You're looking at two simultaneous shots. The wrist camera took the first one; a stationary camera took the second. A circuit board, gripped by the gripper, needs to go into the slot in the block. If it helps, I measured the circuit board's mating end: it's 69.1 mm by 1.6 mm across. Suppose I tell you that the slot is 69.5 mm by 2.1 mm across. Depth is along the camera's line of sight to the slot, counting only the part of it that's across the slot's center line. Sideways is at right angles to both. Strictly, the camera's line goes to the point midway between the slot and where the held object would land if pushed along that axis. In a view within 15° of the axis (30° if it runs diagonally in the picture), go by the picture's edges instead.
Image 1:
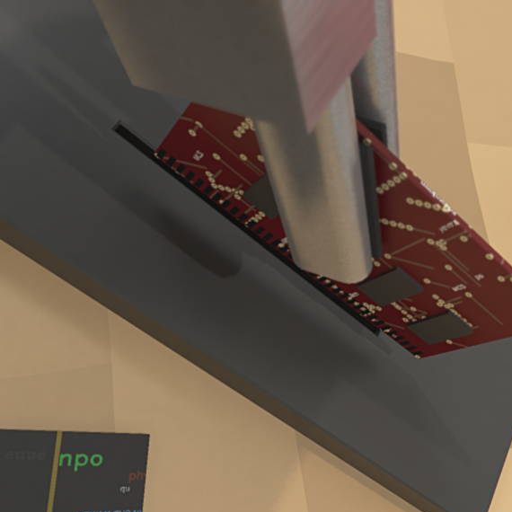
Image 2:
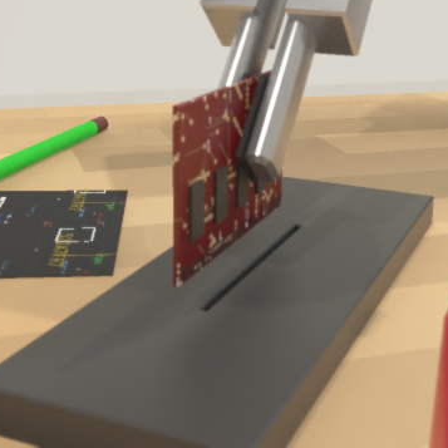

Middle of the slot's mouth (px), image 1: x=263, y=240
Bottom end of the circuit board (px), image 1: x=302, y=265
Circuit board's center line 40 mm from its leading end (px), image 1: x=417, y=201
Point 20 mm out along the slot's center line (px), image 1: x=306, y=210
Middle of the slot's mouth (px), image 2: x=257, y=261
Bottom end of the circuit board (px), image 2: x=234, y=240
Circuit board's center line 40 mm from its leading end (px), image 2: x=236, y=96
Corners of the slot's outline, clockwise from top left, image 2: x=200, y=307, x=294, y=225, x=300, y=226, x=208, y=308
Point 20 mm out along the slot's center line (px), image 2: x=258, y=193
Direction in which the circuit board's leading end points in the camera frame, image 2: [-0.03, 0.97, 0.24]
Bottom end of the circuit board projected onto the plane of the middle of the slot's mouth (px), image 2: x=234, y=269
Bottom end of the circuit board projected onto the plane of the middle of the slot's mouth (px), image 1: x=284, y=275
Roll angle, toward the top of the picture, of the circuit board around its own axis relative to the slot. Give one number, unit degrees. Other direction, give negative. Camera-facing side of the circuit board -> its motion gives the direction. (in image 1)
-0.6
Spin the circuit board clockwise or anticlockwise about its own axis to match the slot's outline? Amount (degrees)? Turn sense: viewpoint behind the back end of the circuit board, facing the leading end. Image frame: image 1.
Clockwise, 0.6 degrees
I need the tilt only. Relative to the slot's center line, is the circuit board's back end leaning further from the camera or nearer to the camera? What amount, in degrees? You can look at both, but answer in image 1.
0.0 degrees
